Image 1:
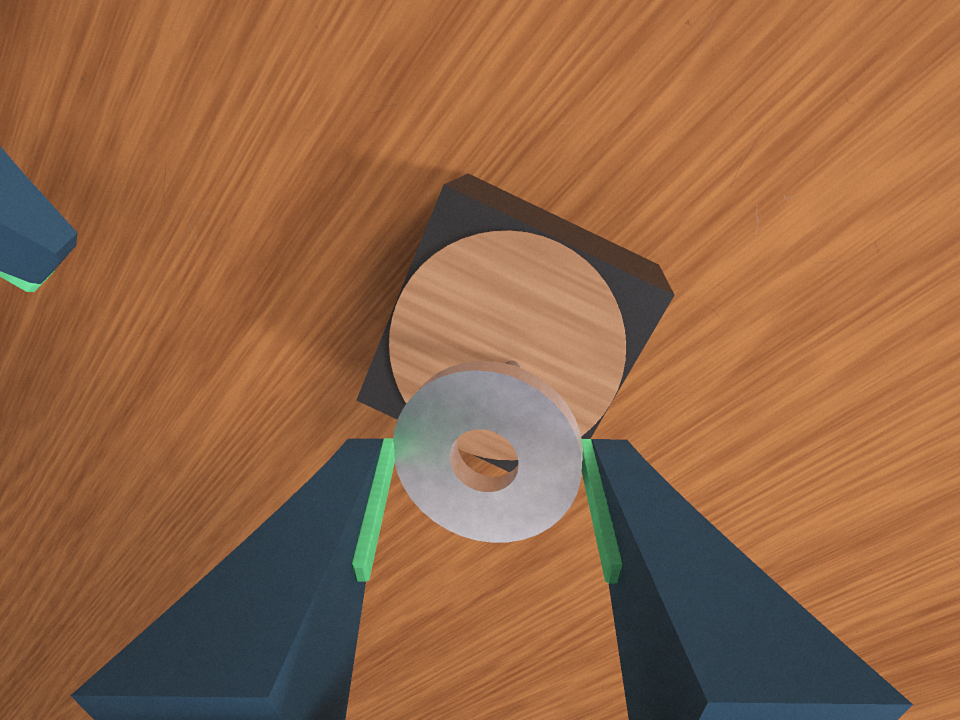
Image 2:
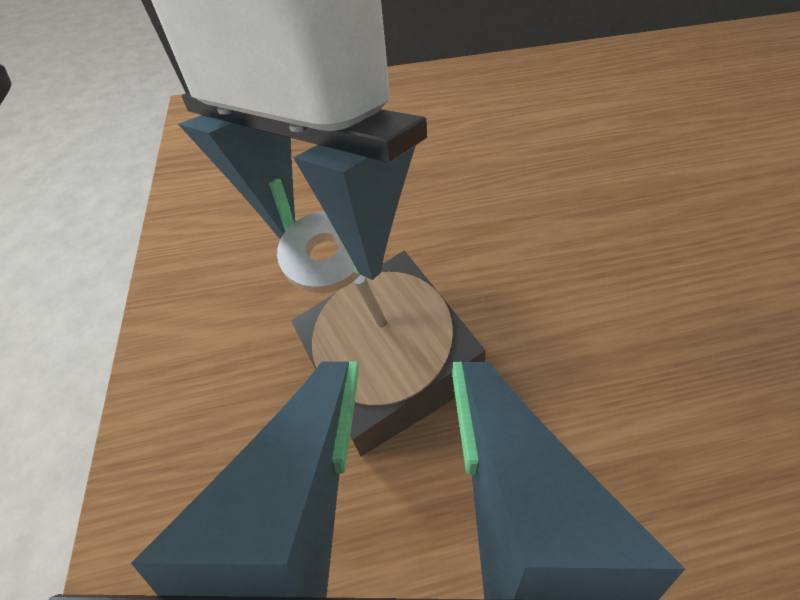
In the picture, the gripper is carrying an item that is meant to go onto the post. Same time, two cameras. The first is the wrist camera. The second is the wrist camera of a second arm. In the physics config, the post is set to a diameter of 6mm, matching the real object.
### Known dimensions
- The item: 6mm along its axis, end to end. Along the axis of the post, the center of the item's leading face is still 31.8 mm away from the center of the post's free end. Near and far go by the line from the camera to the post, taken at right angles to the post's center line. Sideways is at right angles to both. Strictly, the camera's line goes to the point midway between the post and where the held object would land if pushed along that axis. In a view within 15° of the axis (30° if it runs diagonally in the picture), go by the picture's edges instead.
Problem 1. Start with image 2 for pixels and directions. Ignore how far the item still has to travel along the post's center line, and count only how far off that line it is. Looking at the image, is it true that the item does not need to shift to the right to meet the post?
No

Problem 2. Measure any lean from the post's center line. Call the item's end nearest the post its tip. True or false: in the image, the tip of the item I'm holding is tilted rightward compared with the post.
False

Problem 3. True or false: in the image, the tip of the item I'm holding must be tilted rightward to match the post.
True

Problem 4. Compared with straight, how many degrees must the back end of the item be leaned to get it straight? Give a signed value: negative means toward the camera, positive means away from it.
+4°

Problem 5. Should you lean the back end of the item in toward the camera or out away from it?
away

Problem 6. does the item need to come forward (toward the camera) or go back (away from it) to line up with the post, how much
back, 4.3 mm
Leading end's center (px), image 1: [489, 447]
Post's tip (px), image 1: [501, 424]
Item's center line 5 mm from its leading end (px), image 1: [484, 459]
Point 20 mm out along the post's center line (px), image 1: [495, 459]
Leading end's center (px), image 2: [325, 254]
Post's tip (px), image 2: [359, 278]
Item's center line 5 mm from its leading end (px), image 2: [322, 247]
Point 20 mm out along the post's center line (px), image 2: [346, 255]
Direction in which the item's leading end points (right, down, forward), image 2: [0.07, 0.46, 0.89]
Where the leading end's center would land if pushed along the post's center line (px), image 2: [348, 292]
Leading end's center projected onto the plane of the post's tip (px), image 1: [501, 392]

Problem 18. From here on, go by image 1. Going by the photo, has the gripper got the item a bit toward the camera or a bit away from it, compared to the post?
A bit toward the camera, 8.6 mm.

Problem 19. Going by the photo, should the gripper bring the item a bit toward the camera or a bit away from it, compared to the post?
A bit away from the camera, 8.6 mm.

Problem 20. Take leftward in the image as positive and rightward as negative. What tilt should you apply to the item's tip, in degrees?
6°

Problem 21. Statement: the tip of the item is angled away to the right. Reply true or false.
true
